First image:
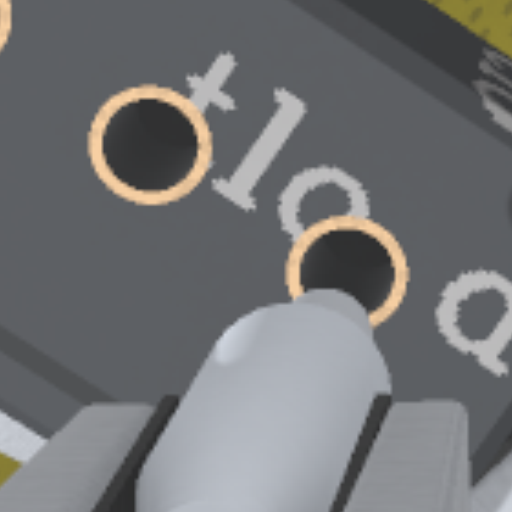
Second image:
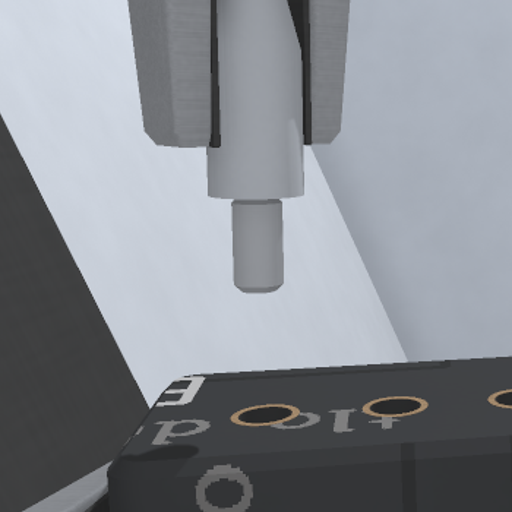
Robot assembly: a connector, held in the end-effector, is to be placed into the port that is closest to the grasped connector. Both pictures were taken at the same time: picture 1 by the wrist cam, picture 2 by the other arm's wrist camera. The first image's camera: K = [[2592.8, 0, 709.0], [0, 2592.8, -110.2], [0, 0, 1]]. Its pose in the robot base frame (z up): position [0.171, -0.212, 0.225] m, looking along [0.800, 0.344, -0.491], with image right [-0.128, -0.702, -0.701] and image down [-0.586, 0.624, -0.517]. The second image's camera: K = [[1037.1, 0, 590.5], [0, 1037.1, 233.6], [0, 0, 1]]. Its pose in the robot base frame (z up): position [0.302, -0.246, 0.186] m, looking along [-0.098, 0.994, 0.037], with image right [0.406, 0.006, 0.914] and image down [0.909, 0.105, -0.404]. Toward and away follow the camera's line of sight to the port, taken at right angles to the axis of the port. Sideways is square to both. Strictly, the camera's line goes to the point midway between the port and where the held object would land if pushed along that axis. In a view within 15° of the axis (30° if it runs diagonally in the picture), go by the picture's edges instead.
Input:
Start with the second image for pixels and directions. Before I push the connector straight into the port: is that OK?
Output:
Not yet. Shift the connector 1.7 mm away from the camera. Then guide it straight in.
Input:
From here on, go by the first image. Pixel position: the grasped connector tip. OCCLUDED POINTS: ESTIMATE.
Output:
(327, 328)
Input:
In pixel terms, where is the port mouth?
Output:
(347, 274)
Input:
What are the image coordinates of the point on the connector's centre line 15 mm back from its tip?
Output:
(284, 420)
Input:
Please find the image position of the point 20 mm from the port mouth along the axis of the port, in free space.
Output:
(306, 381)
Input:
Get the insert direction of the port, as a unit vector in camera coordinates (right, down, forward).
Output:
[-0.02, -0.16, 0.99]
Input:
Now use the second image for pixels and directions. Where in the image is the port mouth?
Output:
(265, 415)
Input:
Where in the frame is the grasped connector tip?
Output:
(259, 290)
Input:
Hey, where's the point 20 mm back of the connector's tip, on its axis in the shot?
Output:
(254, 115)
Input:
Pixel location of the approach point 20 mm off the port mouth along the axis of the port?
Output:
(256, 248)
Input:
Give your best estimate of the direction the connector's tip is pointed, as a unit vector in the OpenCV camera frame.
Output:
[-0.02, 0.99, 0.13]
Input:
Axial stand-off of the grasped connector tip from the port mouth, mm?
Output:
15.4 mm
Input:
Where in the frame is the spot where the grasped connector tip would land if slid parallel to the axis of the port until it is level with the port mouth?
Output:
(266, 419)
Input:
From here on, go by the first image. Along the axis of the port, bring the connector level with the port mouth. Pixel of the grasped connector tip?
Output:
(357, 250)
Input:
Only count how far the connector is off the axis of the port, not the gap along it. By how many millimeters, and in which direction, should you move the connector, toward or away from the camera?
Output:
1.7 mm away from the camera
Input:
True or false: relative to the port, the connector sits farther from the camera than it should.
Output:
False
